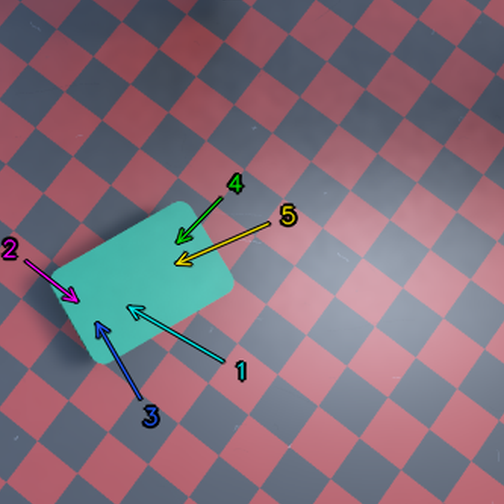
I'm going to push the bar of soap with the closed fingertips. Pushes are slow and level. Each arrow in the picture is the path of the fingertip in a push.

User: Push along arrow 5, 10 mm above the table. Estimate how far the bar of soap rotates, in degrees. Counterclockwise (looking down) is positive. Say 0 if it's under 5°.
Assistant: 0
